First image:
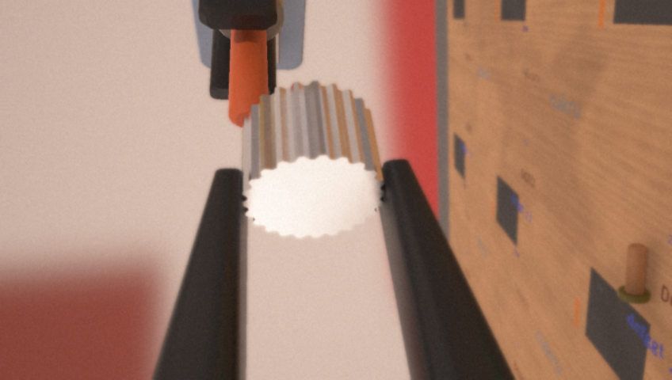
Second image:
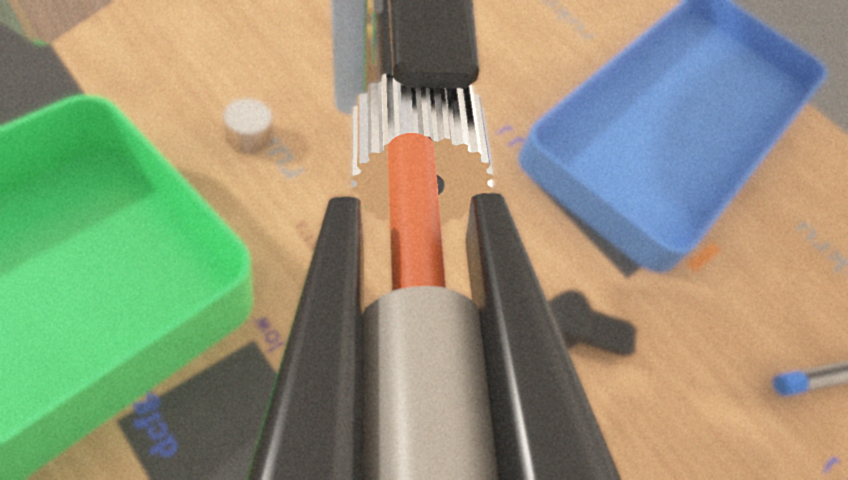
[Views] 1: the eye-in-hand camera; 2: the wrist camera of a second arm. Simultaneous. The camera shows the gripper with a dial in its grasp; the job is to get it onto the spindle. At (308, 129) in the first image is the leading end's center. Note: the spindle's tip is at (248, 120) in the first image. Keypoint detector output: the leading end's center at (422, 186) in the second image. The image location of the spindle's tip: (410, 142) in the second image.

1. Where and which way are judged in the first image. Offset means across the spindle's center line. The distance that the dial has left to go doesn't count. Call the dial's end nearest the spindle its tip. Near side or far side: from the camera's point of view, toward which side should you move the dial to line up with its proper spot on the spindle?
Near side
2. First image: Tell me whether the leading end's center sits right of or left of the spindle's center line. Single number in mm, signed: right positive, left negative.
11
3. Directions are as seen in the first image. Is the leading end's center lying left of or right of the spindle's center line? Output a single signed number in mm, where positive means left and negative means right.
-11
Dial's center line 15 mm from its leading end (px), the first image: (314, 194)
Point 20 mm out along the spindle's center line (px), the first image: (248, 212)
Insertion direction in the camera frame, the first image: [-0.10, -0.81, 0.58]
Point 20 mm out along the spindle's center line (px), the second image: (405, 59)
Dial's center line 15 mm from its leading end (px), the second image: (418, 123)
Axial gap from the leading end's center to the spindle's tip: 0 mm
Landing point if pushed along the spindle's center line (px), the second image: (422, 187)
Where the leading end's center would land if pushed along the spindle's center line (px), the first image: (308, 128)
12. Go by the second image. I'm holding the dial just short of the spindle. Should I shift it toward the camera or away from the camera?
I should shift it toward the camera.
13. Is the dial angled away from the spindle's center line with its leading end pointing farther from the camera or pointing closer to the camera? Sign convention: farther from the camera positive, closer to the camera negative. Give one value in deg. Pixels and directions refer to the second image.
0
